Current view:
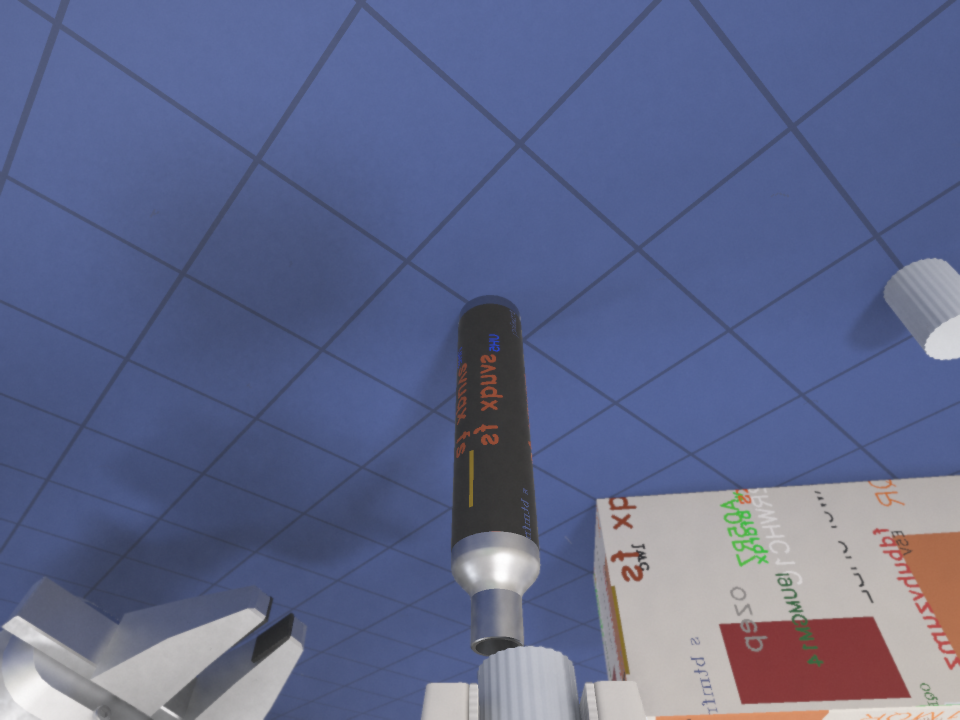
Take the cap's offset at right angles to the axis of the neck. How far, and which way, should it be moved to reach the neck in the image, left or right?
5.0 mm left
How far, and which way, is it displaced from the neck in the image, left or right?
5.0 mm right
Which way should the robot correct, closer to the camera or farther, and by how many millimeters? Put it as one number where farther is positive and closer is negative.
+1.2 mm
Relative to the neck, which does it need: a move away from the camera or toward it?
away
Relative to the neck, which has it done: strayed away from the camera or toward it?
toward
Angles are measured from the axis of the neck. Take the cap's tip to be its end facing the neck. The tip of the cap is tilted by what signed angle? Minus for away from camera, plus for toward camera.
-9°
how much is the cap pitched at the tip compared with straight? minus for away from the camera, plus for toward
-9°
